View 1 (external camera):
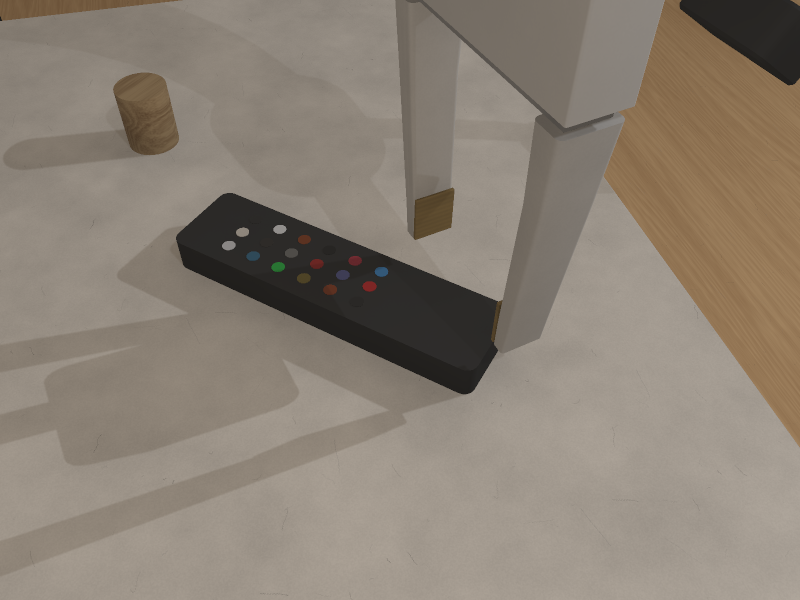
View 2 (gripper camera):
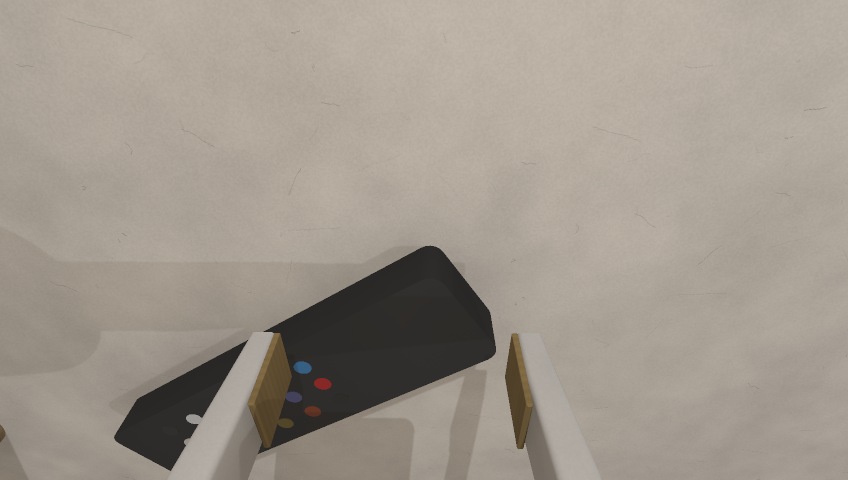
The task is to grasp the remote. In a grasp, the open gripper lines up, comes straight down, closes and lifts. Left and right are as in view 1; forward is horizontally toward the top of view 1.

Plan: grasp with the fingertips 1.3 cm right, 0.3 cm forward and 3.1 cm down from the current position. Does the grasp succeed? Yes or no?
No
